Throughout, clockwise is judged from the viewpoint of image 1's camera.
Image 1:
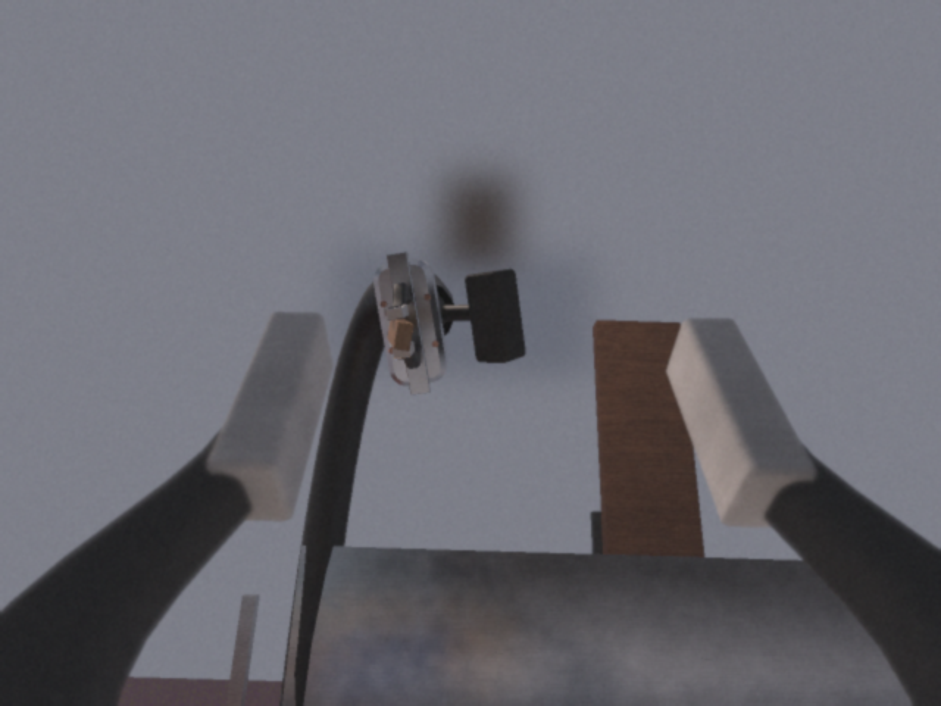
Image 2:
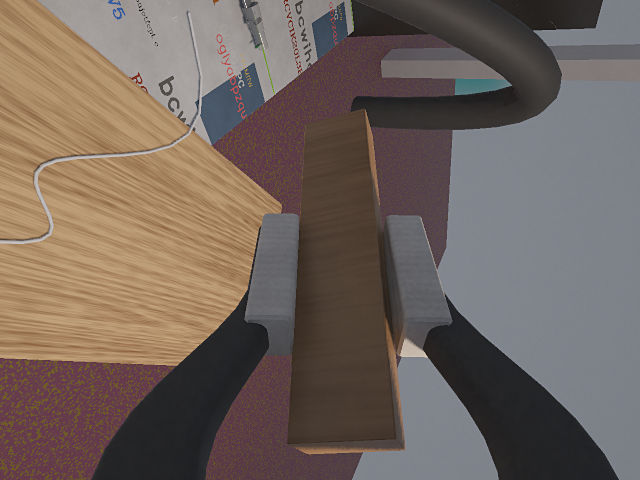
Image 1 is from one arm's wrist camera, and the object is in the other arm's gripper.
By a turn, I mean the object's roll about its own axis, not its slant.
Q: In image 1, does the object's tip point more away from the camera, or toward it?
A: toward
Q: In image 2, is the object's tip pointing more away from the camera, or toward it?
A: away
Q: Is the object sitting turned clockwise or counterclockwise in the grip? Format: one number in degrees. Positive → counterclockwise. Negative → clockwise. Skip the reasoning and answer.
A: -19.0
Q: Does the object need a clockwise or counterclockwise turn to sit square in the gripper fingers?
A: counterclockwise
